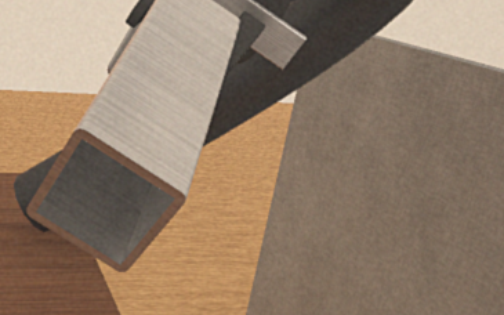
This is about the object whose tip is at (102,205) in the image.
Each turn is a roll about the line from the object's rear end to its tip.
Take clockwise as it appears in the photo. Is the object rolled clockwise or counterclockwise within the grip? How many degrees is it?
clockwise, 1°
